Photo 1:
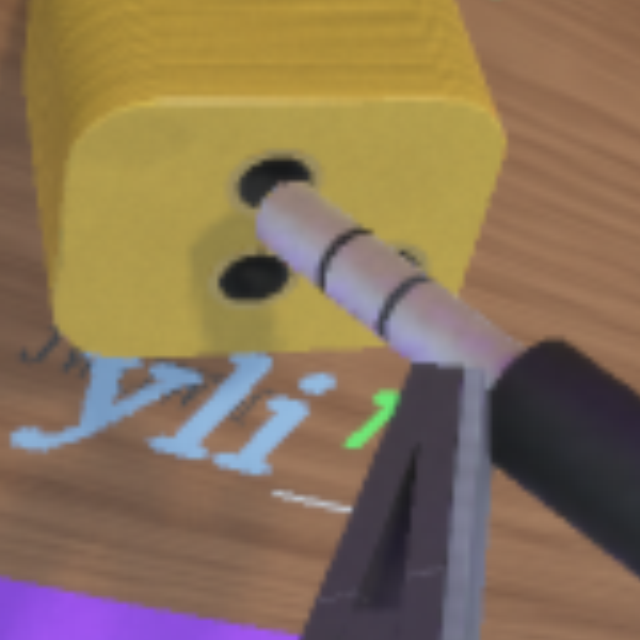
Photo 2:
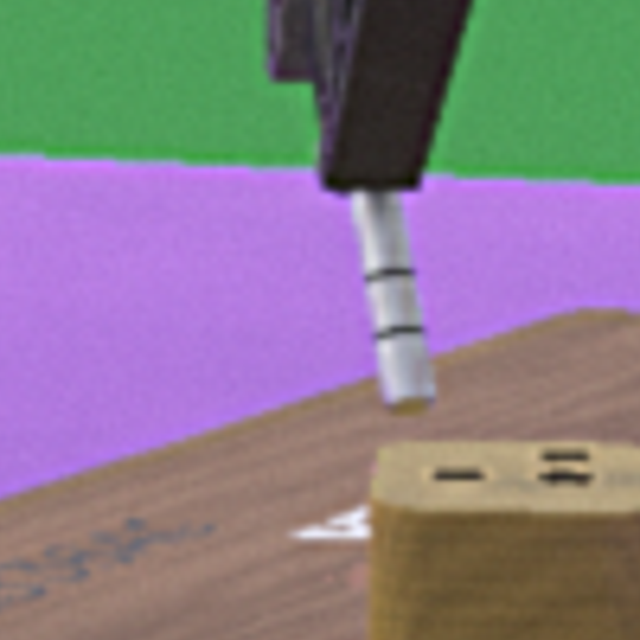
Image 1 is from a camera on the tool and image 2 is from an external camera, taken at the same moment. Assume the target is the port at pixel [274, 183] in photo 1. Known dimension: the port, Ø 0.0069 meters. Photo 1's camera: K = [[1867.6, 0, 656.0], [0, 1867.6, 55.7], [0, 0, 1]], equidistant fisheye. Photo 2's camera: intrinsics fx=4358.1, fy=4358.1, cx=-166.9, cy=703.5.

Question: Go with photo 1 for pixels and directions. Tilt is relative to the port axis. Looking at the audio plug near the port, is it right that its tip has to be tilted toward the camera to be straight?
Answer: Yes
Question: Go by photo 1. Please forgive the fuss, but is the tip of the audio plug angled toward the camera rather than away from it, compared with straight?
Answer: No
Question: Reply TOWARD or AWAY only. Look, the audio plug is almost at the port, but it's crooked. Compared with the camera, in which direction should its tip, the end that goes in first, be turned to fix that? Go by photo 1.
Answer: TOWARD
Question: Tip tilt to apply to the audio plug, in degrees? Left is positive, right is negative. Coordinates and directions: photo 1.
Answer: -29°
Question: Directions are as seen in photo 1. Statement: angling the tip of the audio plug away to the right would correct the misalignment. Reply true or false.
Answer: true
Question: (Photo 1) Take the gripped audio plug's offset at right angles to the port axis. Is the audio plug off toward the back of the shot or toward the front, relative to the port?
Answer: Toward the front
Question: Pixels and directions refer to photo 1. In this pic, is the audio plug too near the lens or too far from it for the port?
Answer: Too near
